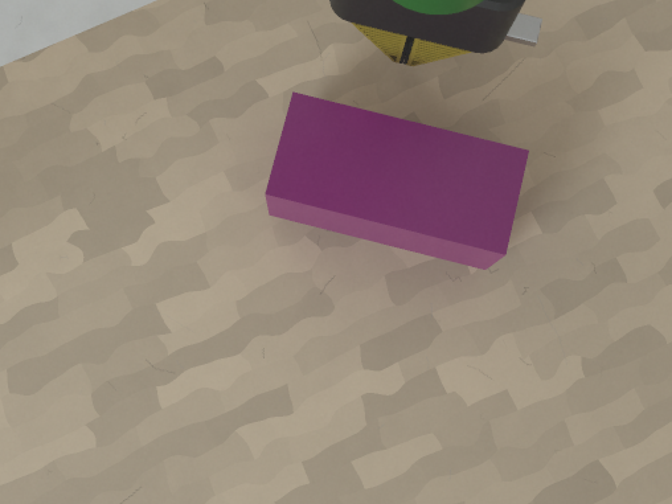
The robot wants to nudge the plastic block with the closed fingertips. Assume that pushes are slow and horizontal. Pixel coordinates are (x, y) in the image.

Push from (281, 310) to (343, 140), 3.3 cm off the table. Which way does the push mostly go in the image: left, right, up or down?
up

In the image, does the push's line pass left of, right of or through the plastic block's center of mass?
Left of it

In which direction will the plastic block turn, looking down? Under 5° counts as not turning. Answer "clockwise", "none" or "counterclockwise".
clockwise
